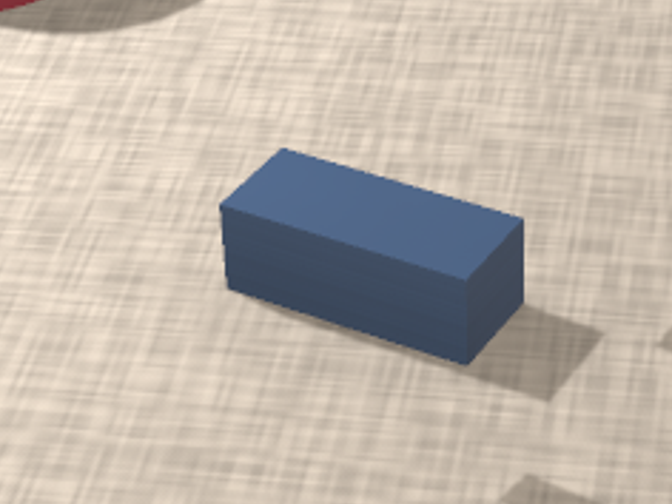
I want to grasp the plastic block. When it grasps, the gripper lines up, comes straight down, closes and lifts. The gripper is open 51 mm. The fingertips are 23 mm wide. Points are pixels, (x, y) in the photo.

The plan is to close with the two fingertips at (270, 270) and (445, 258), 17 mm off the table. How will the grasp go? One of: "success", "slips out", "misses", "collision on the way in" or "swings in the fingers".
collision on the way in
